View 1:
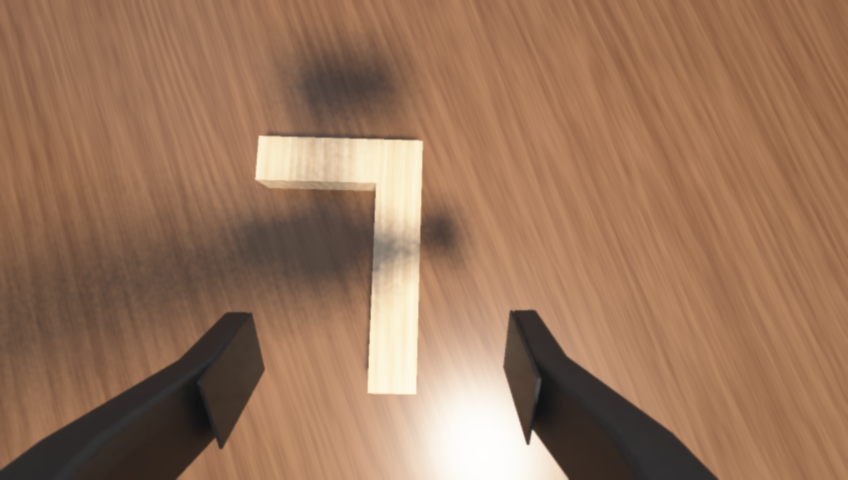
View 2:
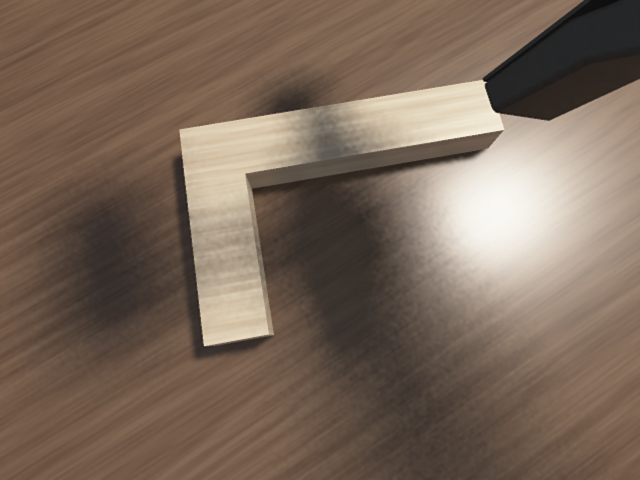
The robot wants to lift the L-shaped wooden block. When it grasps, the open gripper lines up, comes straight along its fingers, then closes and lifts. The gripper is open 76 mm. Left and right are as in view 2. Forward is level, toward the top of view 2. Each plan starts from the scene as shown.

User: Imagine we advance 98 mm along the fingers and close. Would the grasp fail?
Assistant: No.

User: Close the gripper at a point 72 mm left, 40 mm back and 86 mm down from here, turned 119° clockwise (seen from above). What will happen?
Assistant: It's held firmly, and lifts cleanly.

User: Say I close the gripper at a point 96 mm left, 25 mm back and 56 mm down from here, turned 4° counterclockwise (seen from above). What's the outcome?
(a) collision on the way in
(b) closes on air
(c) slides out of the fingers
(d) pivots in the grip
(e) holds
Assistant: b
